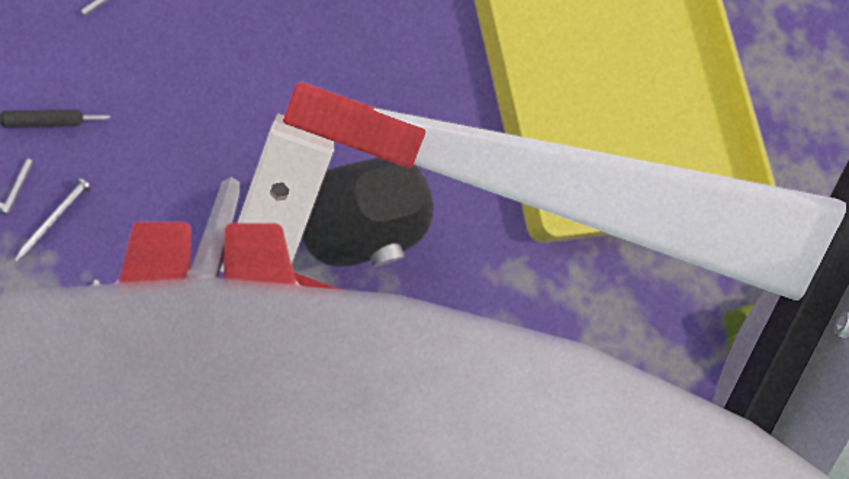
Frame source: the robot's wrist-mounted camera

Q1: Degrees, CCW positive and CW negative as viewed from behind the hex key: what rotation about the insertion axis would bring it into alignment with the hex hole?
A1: -18°
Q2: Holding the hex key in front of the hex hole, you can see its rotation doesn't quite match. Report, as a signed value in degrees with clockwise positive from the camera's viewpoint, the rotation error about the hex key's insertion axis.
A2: -18 degrees
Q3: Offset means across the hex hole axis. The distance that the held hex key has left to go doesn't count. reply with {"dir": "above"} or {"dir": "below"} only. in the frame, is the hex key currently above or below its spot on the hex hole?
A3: {"dir": "above"}
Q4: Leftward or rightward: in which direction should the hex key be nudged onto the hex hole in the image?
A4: Rightward
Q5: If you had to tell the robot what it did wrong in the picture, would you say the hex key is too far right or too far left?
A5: I'd say it's too far left.
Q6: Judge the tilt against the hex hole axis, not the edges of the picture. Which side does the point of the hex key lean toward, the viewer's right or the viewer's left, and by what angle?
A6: The viewer's left, 3°
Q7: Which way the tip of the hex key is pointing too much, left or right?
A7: It points too much to the left.
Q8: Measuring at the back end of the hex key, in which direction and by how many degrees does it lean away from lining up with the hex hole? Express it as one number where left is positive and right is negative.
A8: -3°
